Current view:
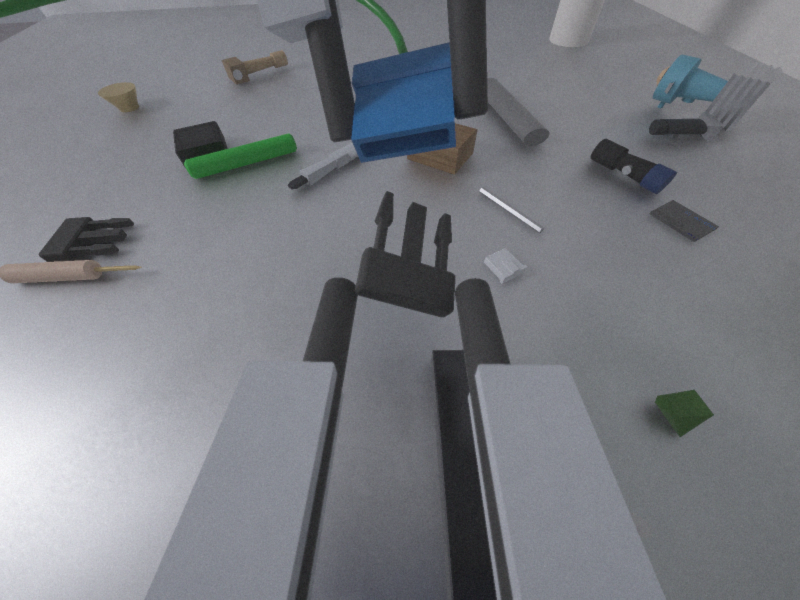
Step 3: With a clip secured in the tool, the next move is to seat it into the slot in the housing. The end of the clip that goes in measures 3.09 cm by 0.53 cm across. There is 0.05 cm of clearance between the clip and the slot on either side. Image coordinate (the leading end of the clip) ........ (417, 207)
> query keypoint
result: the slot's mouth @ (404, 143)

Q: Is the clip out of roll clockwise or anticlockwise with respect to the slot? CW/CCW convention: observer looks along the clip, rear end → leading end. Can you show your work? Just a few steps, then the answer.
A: Across its leading end, its midline runs from (384, 195) to (448, 219)
Matched to the slot, that would run from (383, 209) to (452, 205)
So it's rolled about 34° clockwise
So: clockwise

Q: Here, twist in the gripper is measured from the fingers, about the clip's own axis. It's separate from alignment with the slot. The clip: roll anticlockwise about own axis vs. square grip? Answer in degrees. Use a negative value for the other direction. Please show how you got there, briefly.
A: Across its leading end, its midline runs from (384, 195) to (448, 219)
Square in the fingers, that would run from (382, 204) to (452, 210)
So it's rolled about 23° clockwise
So: -23

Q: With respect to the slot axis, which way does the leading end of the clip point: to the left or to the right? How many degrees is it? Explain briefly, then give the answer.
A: Leading end at (417, 207)
30 mm back along its center line: (408, 274)
If it were straight, that would be at (417, 276)
The difference has a component of 8.9 px to the left
At about 2.8 px/mm, that's 8.9 / 2.8 = 3.2 mm
Its rear end leans asin(3.2 / 30) = 6° that way, so its leading end points to the right
So: 6° right

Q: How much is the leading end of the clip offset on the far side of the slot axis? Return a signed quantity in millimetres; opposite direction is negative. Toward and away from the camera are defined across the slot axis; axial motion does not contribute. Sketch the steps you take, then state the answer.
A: Leading end at (417, 207), slot at (404, 143)
Gap along the axis ≈ 13.8 mm
Pushed straight in, it lands at (417, 179)
Its miss has a component of 36.1 px further from the camera
Scale that way ≈ 2.03 px/mm
Offset = 36.1 / 2.03 = 17.8 mm
So: 17.8

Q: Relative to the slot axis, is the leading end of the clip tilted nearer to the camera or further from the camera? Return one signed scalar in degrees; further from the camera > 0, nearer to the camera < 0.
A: 2

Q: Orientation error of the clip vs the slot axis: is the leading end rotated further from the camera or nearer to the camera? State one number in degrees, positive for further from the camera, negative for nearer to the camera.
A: 2
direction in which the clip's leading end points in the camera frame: [0.12, -0.91, 0.39]
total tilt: 6°
